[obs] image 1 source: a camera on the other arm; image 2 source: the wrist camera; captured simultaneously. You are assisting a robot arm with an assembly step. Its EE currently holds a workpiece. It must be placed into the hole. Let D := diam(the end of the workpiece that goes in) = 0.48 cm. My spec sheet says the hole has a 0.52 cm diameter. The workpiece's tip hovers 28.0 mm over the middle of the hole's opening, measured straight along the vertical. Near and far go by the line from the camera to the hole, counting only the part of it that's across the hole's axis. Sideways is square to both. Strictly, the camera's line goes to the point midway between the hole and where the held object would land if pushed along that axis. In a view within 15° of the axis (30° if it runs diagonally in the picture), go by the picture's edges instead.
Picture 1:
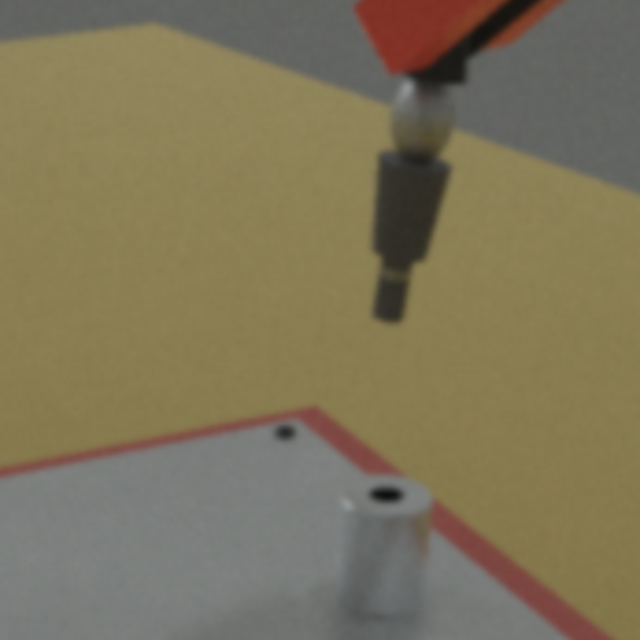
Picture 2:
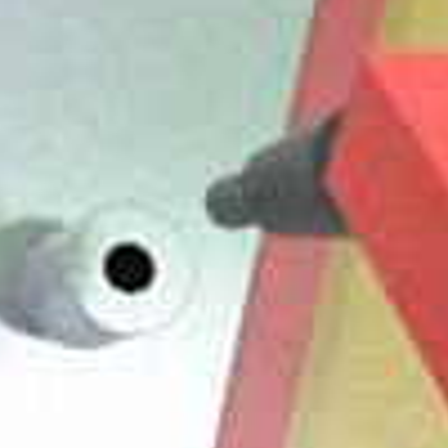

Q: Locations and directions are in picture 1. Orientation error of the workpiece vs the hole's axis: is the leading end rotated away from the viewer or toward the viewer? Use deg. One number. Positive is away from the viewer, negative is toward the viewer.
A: -2
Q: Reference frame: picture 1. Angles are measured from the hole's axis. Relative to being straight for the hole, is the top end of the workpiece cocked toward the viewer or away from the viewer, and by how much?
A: Away from the viewer, 2°
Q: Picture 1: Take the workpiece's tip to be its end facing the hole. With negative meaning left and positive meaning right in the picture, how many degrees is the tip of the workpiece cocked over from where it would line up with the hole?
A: -7°
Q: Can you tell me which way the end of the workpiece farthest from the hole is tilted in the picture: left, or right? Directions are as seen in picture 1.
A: Right
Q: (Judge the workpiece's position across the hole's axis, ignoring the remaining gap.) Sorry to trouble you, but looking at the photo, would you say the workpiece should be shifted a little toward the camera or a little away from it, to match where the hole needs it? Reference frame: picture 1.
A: toward
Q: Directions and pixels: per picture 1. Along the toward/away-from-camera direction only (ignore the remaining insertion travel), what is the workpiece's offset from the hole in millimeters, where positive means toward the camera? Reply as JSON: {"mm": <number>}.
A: {"mm": -1.2}
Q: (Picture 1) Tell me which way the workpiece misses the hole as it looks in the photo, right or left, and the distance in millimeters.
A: Left, 1.3 millimeters
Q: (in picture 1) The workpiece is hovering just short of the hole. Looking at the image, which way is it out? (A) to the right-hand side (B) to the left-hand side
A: B
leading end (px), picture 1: (387, 317)
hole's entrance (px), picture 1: (386, 494)
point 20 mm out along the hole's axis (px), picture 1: (393, 372)
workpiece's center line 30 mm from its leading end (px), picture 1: (423, 117)
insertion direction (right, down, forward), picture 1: [-0.07, 0.92, 0.39]
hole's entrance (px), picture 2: (129, 268)
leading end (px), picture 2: (228, 203)
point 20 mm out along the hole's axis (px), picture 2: (198, 237)
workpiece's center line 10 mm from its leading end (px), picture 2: (285, 190)
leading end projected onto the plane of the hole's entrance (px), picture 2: (128, 251)
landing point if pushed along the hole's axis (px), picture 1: (377, 490)
